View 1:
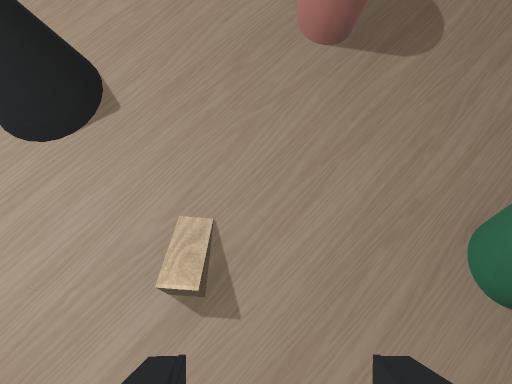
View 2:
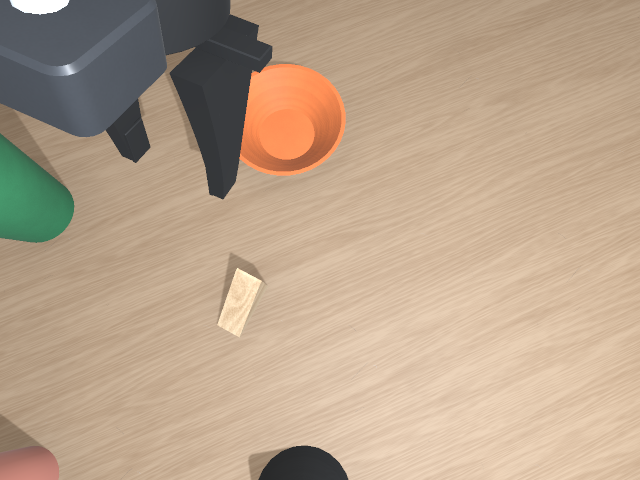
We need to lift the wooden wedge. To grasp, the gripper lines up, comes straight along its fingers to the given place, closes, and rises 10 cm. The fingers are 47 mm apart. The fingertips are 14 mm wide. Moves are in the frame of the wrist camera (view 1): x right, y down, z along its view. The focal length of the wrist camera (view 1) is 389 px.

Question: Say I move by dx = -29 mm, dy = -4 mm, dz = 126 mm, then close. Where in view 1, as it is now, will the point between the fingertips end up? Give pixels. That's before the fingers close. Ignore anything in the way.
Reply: (216, 267)

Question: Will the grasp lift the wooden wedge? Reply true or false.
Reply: false

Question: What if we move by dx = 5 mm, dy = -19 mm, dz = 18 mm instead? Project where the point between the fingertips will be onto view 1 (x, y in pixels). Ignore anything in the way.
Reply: (291, 287)

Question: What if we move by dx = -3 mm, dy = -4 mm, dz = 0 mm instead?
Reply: (268, 367)

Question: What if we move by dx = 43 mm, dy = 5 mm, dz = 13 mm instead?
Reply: (428, 377)

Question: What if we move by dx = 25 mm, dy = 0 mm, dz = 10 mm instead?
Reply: (369, 366)

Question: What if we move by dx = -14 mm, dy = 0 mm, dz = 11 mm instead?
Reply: (225, 363)

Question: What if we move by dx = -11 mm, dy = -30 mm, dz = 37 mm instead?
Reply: (240, 242)

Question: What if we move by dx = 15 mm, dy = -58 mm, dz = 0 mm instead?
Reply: (339, 150)
